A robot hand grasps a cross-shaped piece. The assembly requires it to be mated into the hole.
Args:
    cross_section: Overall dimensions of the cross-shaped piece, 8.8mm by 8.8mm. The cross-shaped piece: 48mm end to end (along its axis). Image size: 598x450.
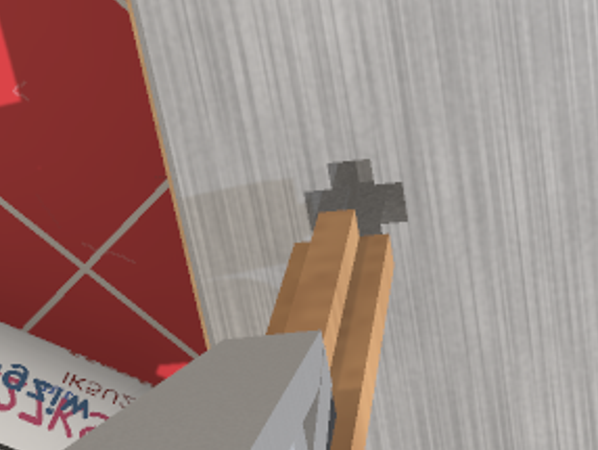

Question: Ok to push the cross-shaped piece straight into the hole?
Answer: Yes. It's lined up and straight, so push it straight in.

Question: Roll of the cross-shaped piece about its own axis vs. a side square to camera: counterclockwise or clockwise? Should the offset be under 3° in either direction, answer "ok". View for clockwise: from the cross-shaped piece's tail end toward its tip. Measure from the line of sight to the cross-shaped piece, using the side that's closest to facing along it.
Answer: Counterclockwise

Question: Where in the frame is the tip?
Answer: [344, 252]

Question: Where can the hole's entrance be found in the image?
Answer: [356, 206]

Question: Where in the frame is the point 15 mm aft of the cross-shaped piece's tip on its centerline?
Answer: [326, 331]

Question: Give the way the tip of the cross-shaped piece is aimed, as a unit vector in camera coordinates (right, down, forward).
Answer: [0.01, -0.44, 0.90]

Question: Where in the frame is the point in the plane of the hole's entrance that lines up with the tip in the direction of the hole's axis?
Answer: [355, 206]

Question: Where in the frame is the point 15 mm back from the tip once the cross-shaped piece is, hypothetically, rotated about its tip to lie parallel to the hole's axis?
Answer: [326, 330]
